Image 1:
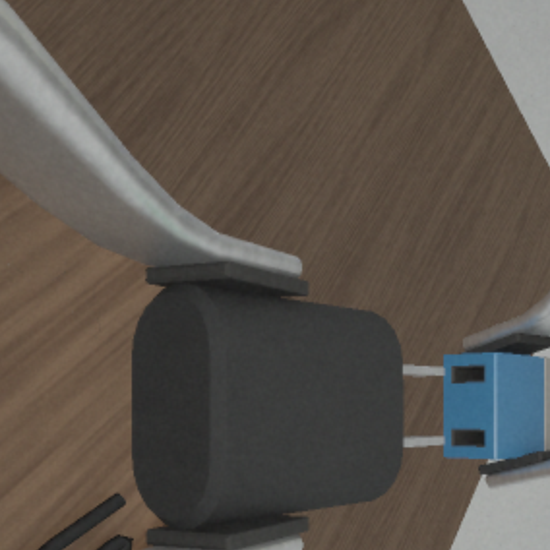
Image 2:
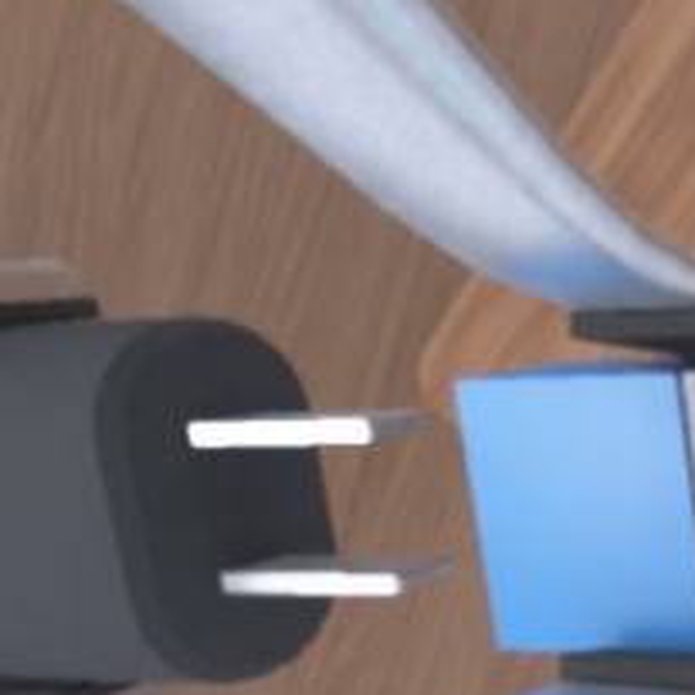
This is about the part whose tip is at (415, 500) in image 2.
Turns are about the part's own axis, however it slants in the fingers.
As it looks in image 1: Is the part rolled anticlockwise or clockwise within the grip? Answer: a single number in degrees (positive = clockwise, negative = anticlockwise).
0
